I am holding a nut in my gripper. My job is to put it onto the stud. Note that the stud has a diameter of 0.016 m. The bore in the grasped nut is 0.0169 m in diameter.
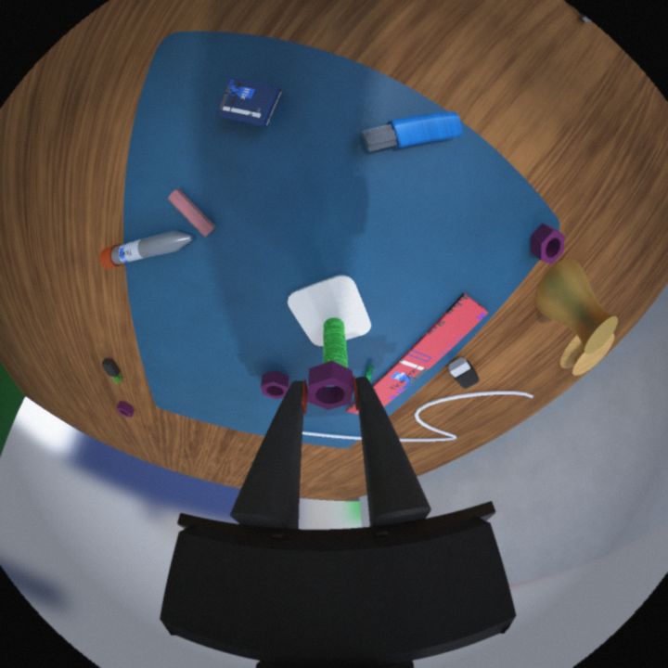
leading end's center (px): (329, 377)
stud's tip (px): (335, 366)
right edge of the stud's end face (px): (347, 365)
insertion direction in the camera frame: [-0.04, -0.70, 0.72]
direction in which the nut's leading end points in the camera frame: [-0.04, -0.61, 0.79]
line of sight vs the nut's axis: 47°
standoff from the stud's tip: 10 mm
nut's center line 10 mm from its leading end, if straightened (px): (330, 391)
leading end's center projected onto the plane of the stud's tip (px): (329, 365)

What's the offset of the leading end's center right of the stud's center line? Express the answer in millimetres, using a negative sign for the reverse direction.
-4

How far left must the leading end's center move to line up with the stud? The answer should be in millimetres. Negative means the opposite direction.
-4

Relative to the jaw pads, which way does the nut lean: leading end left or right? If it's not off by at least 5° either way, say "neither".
neither

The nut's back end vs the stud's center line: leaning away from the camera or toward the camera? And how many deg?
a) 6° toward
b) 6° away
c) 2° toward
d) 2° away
a

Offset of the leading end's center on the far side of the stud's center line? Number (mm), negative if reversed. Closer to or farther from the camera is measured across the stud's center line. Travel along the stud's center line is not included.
-1
